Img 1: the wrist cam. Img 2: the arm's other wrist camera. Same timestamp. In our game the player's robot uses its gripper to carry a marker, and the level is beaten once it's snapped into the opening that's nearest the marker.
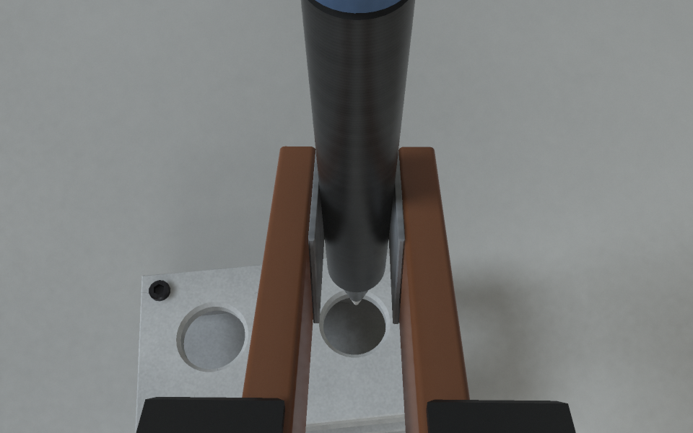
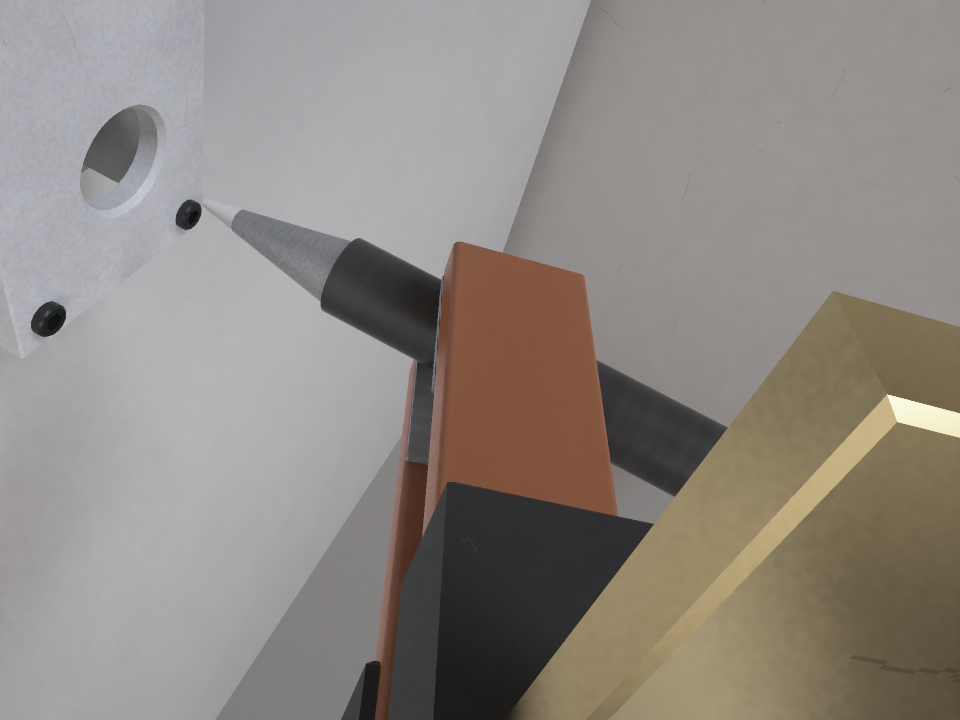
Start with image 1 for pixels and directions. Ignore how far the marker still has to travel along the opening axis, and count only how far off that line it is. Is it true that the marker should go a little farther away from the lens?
No
